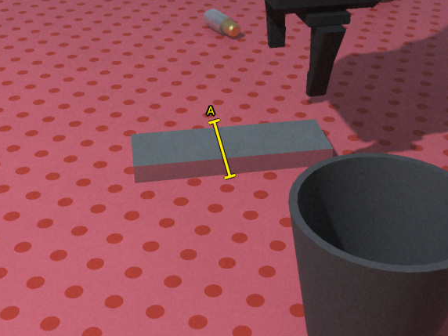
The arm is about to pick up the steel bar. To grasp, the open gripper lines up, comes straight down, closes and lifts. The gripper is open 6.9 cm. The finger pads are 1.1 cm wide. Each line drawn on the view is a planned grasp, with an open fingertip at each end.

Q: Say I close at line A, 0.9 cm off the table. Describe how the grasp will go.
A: It's held firmly, and lifts cleanly.
